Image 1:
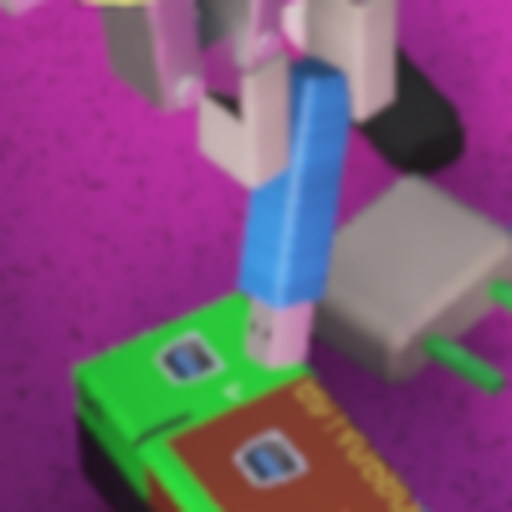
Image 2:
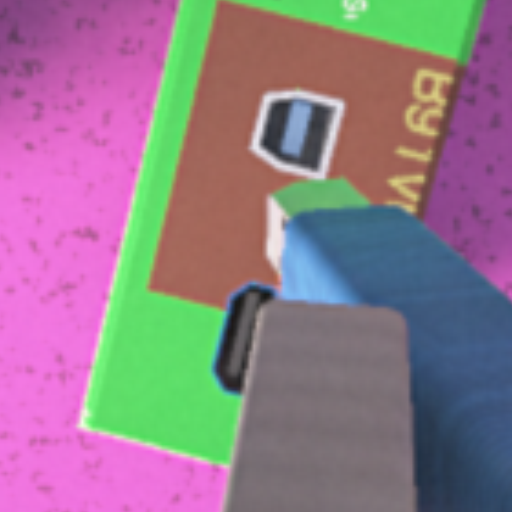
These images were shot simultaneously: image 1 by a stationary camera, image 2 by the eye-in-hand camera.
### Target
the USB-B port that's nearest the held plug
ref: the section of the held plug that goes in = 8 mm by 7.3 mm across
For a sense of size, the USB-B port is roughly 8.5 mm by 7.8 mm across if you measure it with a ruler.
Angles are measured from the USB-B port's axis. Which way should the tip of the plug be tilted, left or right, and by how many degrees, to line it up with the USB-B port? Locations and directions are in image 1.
Right, 9 degrees

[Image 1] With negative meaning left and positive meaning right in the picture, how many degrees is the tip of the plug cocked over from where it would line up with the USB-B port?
-9°

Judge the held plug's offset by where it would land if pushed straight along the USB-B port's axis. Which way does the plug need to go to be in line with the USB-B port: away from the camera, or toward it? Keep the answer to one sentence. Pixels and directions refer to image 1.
It needs to go toward the camera.

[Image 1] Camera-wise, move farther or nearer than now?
Nearer

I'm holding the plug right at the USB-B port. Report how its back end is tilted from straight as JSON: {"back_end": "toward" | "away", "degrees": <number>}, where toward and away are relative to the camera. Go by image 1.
{"back_end": "away", "degrees": 21}

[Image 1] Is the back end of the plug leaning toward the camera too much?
No

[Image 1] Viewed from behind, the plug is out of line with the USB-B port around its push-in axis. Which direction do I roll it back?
Clockwise

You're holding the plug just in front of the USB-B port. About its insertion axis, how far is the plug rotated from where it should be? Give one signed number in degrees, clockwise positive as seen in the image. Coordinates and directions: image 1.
-10°
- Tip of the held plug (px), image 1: (271, 356)
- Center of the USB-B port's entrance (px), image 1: (268, 460)
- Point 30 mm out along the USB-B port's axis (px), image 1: (265, 341)
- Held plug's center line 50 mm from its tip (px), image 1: (311, 74)
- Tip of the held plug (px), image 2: (304, 221)
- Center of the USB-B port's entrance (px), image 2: (296, 131)
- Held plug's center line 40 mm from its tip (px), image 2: (501, 452)
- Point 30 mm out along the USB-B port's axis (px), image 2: (269, 274)
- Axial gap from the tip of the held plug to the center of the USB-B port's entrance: 23 mm
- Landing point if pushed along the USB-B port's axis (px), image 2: (318, 121)
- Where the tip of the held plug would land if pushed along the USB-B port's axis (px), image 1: (274, 447)
